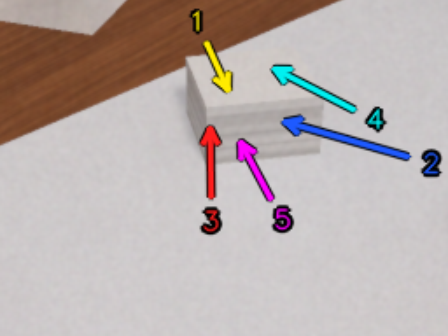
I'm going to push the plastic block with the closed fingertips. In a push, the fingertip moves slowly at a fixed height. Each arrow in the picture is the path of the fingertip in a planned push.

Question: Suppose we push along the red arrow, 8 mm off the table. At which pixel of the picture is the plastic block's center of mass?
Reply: [251, 104]

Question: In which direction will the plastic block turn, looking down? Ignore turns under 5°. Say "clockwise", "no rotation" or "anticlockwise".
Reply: clockwise
